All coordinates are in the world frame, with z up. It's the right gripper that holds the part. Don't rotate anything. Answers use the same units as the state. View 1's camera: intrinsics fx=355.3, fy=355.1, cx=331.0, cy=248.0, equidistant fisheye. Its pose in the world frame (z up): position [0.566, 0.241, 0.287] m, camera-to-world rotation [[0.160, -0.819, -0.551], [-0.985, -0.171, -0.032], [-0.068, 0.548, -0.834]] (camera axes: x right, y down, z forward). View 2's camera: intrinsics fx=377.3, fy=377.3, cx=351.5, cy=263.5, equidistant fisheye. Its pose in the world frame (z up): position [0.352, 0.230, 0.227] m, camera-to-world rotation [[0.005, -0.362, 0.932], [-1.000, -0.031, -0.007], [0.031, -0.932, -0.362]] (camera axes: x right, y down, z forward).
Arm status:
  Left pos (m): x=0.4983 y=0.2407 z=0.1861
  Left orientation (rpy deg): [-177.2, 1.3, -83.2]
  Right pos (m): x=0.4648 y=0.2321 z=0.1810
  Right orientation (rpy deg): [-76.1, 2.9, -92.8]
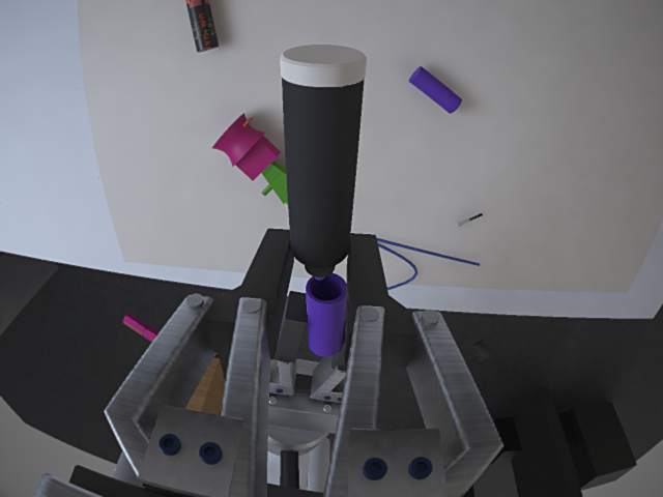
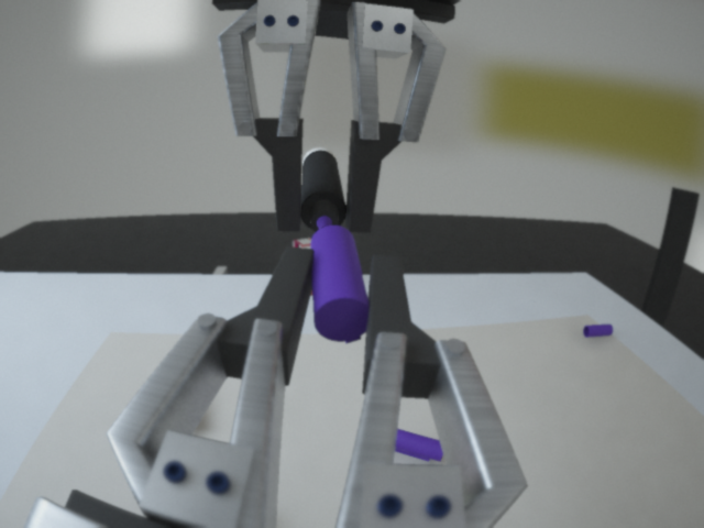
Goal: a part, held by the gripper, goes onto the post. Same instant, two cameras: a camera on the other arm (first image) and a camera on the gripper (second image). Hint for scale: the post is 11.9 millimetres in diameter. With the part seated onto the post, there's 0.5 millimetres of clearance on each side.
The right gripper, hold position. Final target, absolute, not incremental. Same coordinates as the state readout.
x=0.4648 y=0.2321 z=0.1810
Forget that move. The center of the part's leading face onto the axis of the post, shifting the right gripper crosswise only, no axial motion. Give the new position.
x=0.4642 y=0.2345 z=0.1825
